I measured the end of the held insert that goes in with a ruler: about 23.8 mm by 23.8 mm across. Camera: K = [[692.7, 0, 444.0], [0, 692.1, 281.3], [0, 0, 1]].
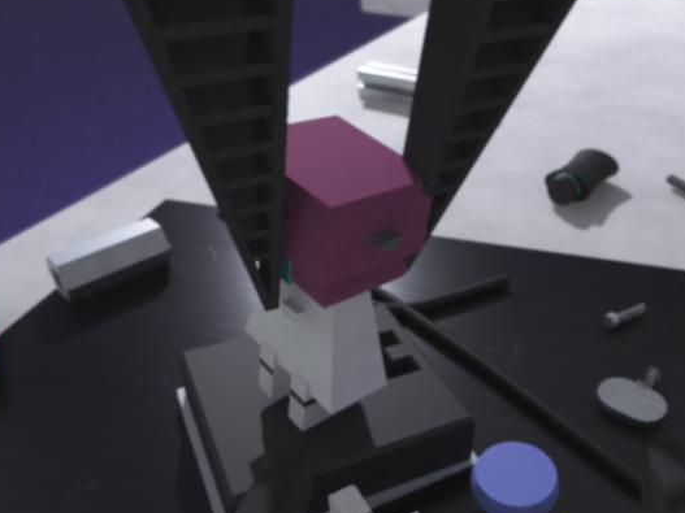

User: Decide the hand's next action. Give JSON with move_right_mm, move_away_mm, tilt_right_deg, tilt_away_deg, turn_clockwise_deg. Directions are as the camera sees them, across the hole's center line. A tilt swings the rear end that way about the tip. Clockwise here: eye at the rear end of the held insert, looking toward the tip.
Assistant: {"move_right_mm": 21.8, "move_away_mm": 20.7, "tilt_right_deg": -6, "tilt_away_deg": 3, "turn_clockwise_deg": 17}
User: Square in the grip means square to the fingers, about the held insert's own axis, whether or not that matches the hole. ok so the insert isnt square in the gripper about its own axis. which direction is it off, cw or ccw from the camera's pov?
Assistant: ccw
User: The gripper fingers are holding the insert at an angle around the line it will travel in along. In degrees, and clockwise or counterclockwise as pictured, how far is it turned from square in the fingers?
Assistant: 16 degrees, counterclockwise
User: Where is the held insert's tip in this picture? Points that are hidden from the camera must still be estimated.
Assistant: (310, 394)
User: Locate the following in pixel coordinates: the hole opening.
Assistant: (374, 357)
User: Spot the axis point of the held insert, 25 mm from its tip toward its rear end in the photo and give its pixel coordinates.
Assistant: (316, 336)
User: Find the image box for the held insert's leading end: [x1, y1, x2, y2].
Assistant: [262, 365, 358, 427]
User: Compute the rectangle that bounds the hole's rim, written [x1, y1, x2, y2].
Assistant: [332, 332, 418, 385]
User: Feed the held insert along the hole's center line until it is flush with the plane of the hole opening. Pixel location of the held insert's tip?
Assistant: (310, 399)
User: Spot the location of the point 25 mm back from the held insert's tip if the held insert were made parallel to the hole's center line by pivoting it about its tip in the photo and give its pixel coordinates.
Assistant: (308, 334)
